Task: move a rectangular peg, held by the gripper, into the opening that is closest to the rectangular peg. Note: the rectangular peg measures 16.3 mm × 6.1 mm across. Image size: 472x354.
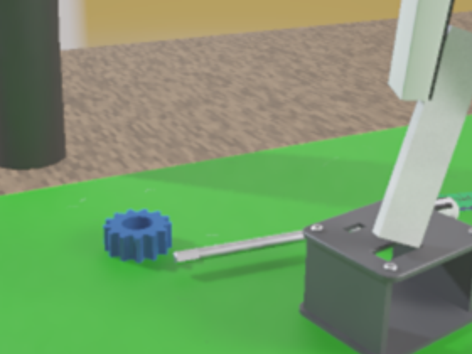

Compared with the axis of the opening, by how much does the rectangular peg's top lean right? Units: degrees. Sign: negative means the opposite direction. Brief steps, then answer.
Leading end at [395, 239]
50 mm back along its center line: [441, 108]
If it were straight, that would be at [408, 108]
The difference has a component of 34.0 px right
At about 2.95 px/mm, that's 34.0 / 2.95 = 11.5 mm
Its top leans asin(11.5 / 50) = 13° that way, so its leading end points left
=> +13
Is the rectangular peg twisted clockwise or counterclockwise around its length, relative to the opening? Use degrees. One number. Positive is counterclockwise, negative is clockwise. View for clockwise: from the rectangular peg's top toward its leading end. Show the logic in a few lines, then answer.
Across its leading end, its midline runs from [375, 234] to [416, 244]
Matched to the opening, that would run from [382, 238] to [409, 240]
So it's rolled about 30° clockwise
=> -30
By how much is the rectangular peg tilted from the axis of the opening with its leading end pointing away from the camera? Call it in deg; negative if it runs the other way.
-16
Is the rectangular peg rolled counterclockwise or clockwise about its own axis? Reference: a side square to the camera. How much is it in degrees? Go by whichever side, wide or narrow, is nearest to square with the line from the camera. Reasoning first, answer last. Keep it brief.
Across its leading end, its midline runs from [375, 234] to [416, 244]
Square to the camera, that would run from [374, 231] to [417, 247]
So it's rolled about 25° counterclockwise
=> 25° counterclockwise
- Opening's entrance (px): [396, 248]
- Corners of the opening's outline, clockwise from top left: [370, 251], [405, 237], [422, 245], [387, 260]
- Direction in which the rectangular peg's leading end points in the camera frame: [-0.30, 0.94, 0.14]
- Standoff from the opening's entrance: 3.2 mm
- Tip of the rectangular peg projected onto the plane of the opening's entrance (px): [395, 247]
